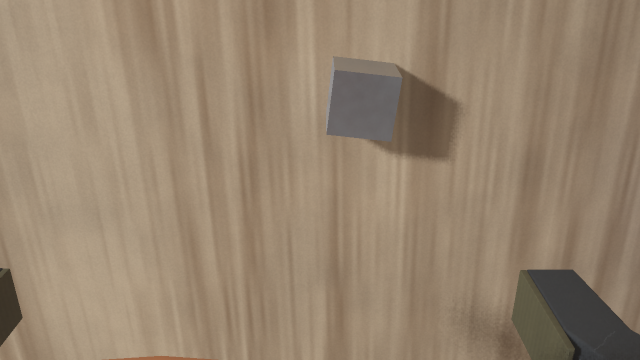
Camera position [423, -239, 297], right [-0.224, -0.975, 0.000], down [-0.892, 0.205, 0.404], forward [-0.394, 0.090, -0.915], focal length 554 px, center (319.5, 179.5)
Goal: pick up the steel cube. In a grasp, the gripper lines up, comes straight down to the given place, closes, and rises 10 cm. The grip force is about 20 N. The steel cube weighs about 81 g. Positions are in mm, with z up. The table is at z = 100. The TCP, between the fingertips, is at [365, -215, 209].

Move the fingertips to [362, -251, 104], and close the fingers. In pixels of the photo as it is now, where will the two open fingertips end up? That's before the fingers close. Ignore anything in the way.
[259, 109] and [522, 110]

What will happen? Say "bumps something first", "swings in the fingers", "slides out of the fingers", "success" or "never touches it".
success
